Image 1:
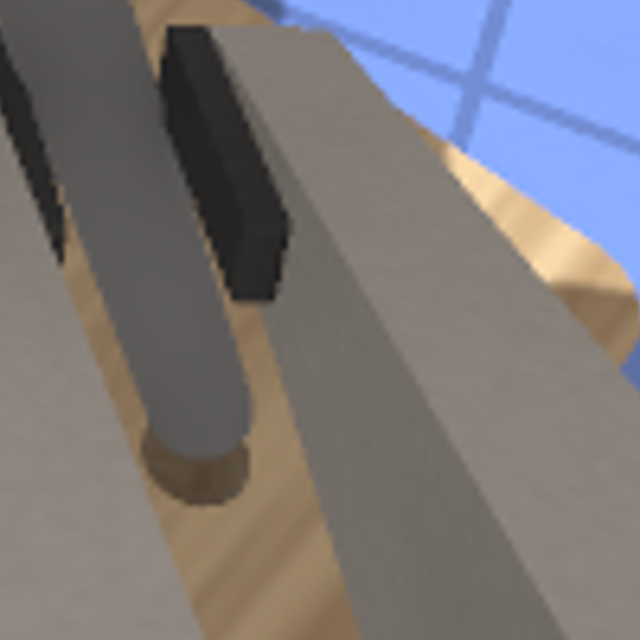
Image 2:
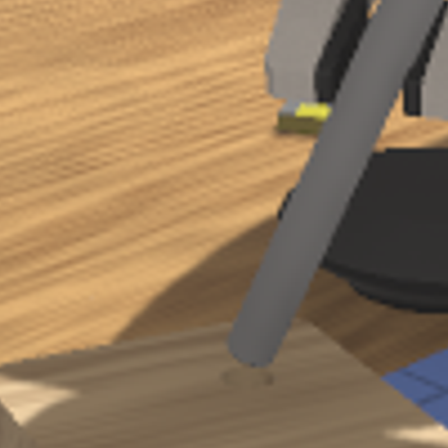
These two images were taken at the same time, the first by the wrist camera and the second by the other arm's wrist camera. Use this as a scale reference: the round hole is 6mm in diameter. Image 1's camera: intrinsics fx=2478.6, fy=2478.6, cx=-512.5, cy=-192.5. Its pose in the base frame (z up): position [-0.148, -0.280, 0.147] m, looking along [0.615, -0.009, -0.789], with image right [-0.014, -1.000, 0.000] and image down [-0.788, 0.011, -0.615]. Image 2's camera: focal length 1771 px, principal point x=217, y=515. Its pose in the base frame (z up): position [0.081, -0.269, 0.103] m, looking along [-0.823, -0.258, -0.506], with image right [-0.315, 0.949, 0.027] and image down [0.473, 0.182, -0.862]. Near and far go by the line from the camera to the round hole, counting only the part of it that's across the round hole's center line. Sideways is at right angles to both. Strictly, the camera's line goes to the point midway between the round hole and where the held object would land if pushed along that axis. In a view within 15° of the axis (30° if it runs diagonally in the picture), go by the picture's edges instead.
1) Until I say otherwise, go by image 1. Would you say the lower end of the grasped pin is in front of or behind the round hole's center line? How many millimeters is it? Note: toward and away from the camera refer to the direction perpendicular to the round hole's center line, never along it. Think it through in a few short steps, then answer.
Image 1: leading end at x=201, y=413, round hole at x=195, y=455
Image 2: leading end at x=248, y=354, round hole at x=247, y=377
Let g be the gap along the axis, d the offset away from image 1's camera, and s the offset to the right in image 1
s ≈ -0.8 mm
In image 1 it looks 2.2 mm out along the axis: 0.47 g + 0.89 d = 2.2
In image 2 it looks 2.6 mm out along the axis: 0.9 g - 0.27 d + 0.34 s = 2.6
Solving: g = 3.4 mm, d = 0.7 mm
Answer: 0.7 mm behind
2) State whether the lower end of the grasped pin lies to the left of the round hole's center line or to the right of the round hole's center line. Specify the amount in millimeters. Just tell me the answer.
0.8 mm left
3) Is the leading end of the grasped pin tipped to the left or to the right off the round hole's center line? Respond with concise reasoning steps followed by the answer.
Leading end at x=201, y=413
30 mm back along its center line: x=108, y=142
If it were straight, that would be at x=351, y=135
The difference has a component of 209.1 px to the left
At about 22.84 px/mm, that's 209.1 / 22.84 = 9.2 mm
Its tail end leans asin(9.2 / 30) = 18° that way, so its leading end points to the right
Answer: right
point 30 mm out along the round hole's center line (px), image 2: x=258, y=118
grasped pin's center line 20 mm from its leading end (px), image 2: x=317, y=204
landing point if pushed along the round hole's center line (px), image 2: x=247, y=381
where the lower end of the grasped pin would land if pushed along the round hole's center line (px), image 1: x=188, y=438
